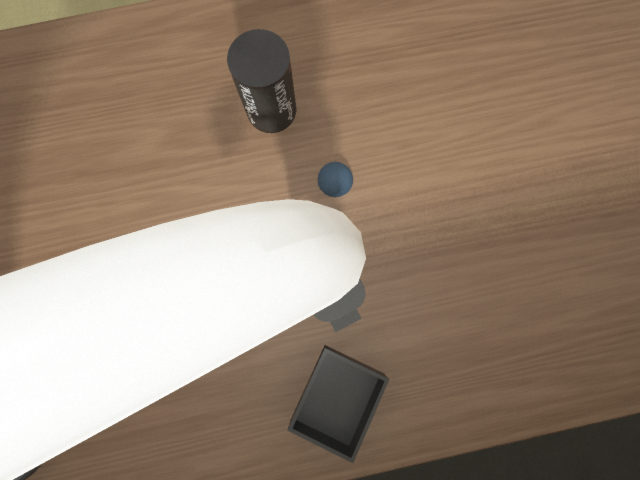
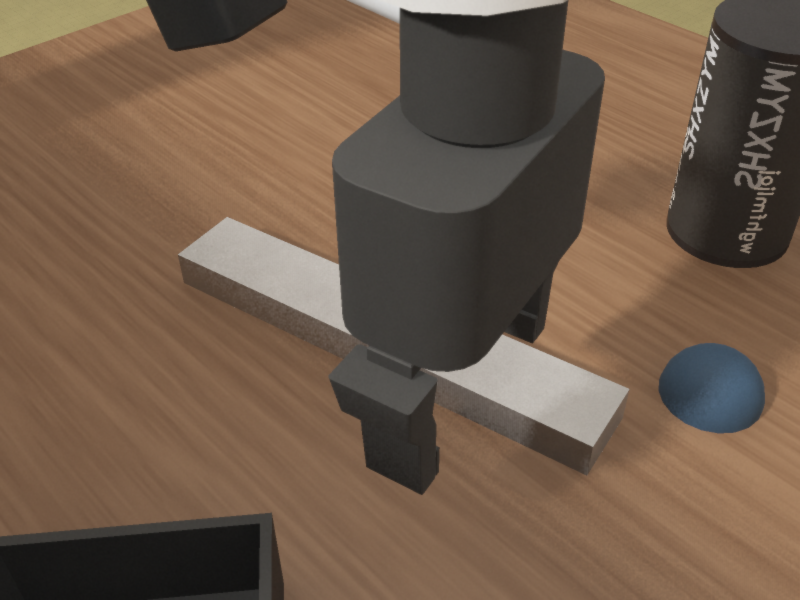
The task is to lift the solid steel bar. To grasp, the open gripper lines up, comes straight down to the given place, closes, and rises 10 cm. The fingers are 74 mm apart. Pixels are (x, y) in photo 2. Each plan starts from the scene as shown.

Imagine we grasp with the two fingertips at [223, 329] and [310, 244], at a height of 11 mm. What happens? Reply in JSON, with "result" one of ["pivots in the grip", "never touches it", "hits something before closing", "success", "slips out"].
{"result": "pivots in the grip"}

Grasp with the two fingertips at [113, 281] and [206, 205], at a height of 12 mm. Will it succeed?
No.
